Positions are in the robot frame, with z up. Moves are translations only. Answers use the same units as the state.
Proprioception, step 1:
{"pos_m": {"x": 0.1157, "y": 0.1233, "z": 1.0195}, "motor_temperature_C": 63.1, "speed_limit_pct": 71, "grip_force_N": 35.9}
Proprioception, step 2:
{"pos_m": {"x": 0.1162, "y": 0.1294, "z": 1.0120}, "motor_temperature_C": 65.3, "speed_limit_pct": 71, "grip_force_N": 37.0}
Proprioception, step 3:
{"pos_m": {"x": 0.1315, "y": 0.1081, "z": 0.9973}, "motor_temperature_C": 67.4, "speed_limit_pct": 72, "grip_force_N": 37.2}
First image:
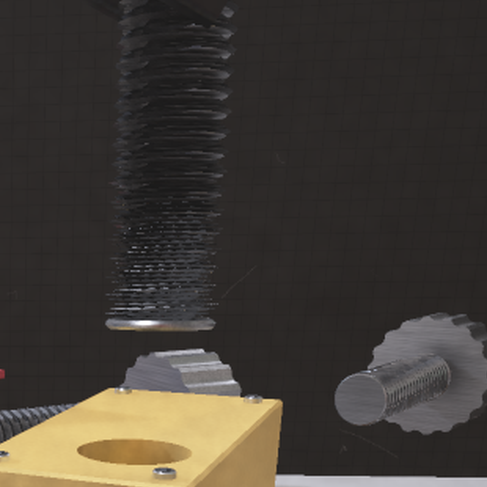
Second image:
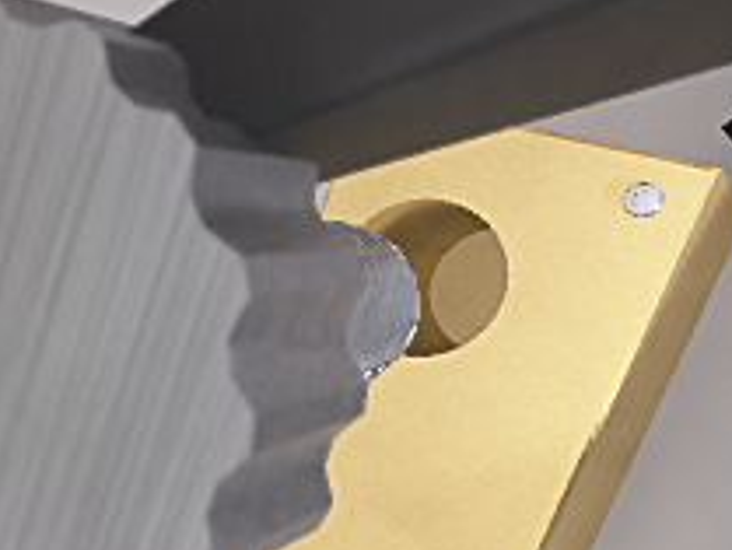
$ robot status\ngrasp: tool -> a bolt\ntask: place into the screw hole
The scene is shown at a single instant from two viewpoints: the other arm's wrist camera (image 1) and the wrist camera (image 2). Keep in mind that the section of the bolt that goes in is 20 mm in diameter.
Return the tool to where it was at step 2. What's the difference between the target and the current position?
{"x": -0.0153, "y": 0.0213, "z": 0.0147}
